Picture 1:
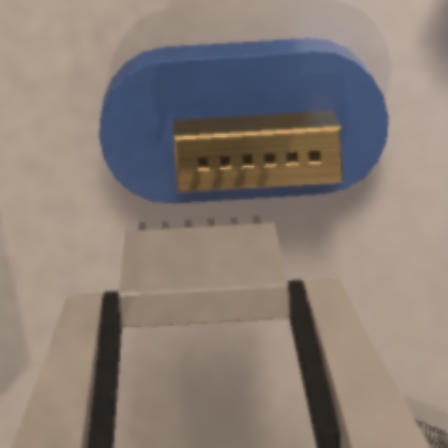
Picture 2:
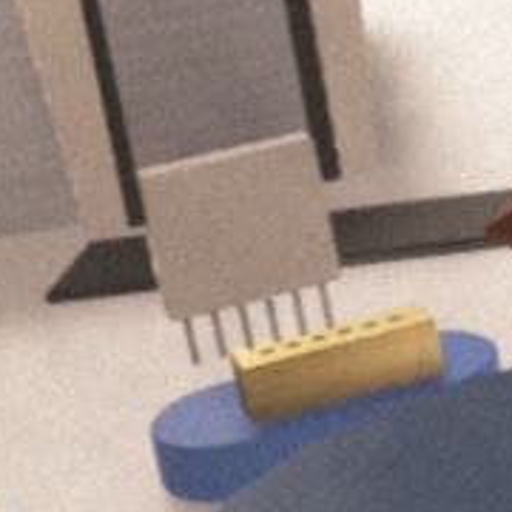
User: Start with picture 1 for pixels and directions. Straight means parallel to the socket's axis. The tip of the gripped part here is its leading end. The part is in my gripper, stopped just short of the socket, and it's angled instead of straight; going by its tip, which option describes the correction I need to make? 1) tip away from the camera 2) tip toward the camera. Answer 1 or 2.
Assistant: 2
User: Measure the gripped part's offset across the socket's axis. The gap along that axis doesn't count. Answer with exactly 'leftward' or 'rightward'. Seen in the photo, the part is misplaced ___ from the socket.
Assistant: leftward
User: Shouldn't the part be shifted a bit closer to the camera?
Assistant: Yes
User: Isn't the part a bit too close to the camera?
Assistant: No
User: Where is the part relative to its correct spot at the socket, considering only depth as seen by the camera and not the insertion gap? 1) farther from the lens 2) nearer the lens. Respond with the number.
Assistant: 1
